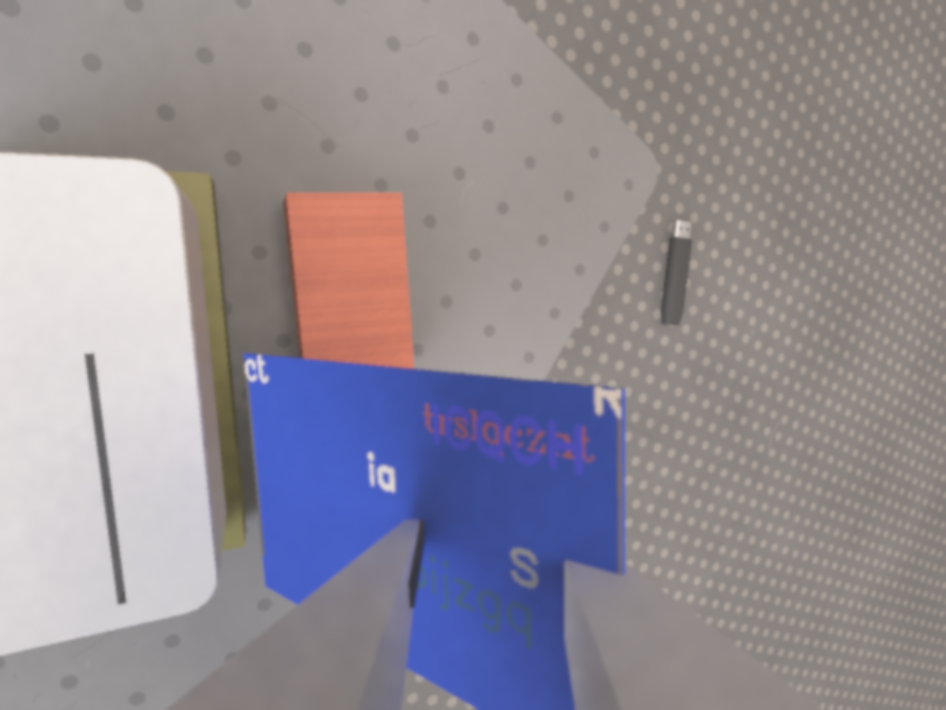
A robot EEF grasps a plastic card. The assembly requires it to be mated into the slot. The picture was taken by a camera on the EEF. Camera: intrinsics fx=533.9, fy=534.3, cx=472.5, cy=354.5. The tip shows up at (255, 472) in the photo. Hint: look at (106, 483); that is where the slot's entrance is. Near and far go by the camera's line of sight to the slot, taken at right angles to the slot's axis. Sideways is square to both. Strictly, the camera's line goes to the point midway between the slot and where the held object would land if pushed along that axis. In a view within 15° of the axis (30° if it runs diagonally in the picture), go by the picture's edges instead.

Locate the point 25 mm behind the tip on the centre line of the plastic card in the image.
(324, 496)

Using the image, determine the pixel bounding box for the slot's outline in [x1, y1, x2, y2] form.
[84, 356, 126, 602]

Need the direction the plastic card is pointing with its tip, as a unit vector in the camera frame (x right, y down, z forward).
[-0.79, -0.05, 0.61]

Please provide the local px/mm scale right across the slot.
5.5

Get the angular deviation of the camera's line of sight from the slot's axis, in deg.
22

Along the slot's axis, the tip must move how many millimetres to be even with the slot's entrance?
2.6 mm

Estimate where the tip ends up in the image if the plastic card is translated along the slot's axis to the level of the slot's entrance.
(255, 468)

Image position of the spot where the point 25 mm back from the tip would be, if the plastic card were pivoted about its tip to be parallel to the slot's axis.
(256, 518)

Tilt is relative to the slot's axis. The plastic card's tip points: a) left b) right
a

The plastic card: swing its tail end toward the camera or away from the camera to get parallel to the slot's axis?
Away

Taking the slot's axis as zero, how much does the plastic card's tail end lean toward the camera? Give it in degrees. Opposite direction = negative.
14
